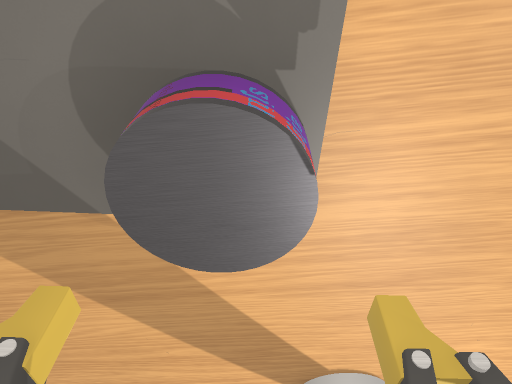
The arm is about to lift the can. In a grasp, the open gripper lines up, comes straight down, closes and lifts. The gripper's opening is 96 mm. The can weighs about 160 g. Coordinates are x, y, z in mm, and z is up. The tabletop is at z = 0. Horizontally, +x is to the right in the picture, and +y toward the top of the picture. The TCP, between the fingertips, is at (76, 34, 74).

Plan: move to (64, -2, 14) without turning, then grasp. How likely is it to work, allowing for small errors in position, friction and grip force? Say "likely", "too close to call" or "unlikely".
unlikely

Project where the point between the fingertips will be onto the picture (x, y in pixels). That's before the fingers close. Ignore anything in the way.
(215, 244)

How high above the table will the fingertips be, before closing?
14 mm

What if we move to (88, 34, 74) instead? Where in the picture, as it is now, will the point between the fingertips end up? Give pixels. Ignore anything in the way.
(259, 303)

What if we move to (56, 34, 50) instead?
(176, 247)
